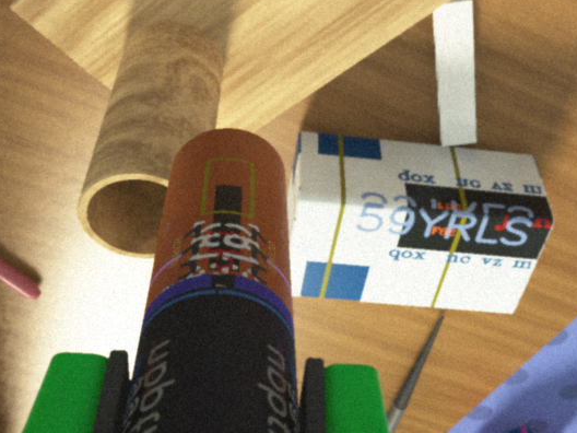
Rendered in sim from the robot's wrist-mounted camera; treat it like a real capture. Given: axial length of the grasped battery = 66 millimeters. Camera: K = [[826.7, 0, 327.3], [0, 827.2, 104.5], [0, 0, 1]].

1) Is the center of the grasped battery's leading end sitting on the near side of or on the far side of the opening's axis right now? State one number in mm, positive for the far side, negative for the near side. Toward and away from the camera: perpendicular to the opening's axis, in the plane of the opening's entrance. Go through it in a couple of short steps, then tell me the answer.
Tip at (228, 177), opening at (140, 218)
Gap along the axis ≈ 6.3 mm
Pushed straight in, it lands at (231, 151)
Its miss has a component of 78.6 px to the near side
Scale that way ≈ 4.24 px/mm
Offset = 78.6 / 4.24 = 18.5 mm
Answer: -18.5

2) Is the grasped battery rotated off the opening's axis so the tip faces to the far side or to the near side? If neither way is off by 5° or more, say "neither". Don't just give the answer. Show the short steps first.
Tip at (228, 177)
30 mm back along its center line: (220, 298)
If it were straight, that would be at (212, 333)
The difference has a component of 31.6 px to the near side
At about 4.94 px/mm, that's 31.6 / 4.94 = 6.4 mm
Its tail end leans asin(6.4 / 30) = 12° that way, so its tip points to the far side
Answer: far side

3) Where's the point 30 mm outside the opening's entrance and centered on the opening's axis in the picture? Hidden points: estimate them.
(109, 364)

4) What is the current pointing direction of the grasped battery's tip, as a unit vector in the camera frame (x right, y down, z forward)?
[-0.07, -0.43, 0.90]

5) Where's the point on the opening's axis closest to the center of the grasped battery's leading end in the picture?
(135, 244)
